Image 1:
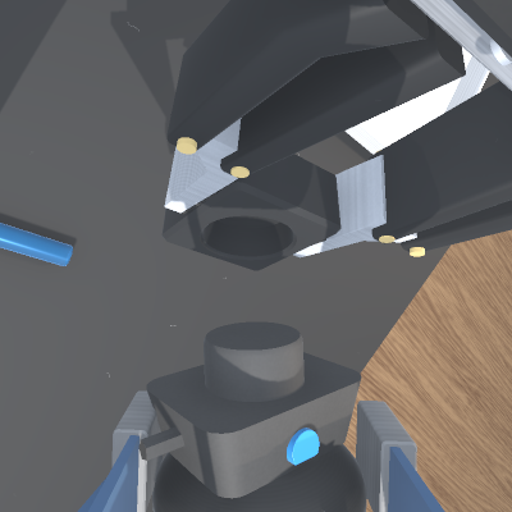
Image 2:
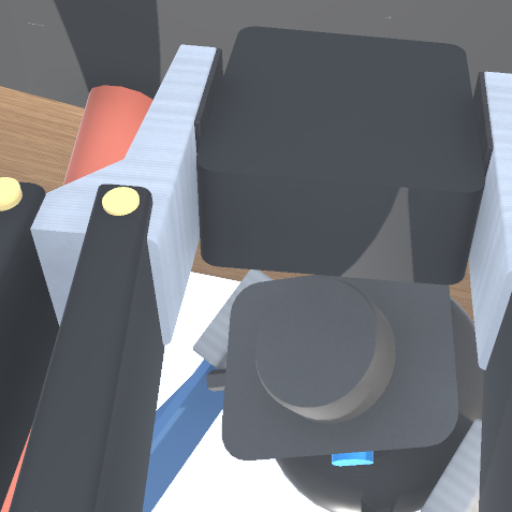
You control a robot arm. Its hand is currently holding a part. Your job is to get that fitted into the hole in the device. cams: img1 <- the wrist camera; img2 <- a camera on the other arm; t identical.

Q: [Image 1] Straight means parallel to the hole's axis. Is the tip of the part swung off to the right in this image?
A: No.

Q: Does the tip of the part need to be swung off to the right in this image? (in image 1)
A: Yes.

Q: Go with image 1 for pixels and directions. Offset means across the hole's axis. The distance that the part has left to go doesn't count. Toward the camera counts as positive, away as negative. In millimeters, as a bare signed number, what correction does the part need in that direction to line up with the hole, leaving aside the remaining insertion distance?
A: -8.9

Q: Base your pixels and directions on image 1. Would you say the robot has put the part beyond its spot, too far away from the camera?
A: No

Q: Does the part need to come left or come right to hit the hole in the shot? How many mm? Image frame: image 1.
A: Left, 2.1 mm

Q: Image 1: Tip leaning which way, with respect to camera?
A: Toward the camera.

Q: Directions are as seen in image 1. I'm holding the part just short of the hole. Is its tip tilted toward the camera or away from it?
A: Toward the camera.
